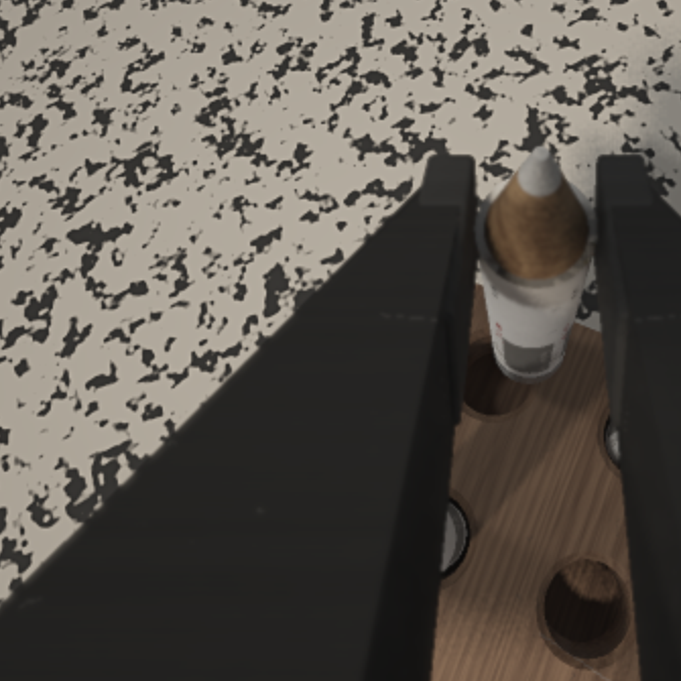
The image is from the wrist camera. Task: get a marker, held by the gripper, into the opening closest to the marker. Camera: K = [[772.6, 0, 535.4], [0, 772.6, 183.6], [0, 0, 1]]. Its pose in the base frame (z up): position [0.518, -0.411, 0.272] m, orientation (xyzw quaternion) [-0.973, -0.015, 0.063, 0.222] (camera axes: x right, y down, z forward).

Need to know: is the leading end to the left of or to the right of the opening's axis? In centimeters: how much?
Right, 0.9 cm
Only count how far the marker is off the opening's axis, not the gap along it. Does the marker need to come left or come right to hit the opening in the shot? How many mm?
Left, 9 mm
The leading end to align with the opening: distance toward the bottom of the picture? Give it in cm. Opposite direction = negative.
0.3
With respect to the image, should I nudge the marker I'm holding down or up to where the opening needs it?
down
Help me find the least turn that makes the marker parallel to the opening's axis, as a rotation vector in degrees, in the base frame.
[0, 0, 0]
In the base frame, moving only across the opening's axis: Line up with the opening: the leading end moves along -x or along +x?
-x
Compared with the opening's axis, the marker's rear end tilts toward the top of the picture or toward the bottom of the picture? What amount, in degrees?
0°
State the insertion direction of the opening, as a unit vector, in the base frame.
[-0.14, 0.05, -0.99]
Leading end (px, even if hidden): [529, 348]
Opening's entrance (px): [494, 373]
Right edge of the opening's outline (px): [534, 373]
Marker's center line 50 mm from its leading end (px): [532, 297]
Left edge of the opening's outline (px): [454, 373]
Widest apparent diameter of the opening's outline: 81 px
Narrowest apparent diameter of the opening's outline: 79 px
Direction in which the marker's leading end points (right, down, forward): [-0.02, 0.39, 0.92]
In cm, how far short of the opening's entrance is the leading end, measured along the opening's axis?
Hard to tell from nearly end-on: probably 0 to 2.1 cm. A side view would help.
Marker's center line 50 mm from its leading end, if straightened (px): [532, 297]
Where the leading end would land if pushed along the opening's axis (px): [528, 360]
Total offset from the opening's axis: 1.0 cm
